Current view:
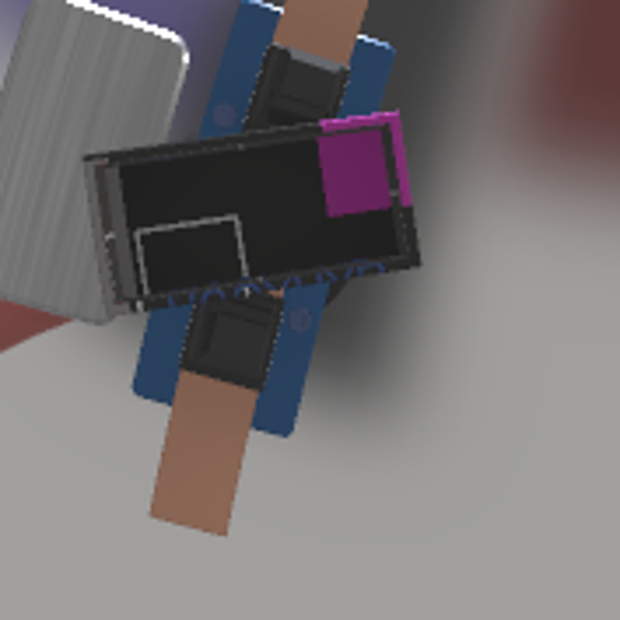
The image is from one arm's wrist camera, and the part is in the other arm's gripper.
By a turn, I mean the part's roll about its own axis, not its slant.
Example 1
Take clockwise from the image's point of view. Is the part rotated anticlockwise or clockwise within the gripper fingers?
Anticlockwise
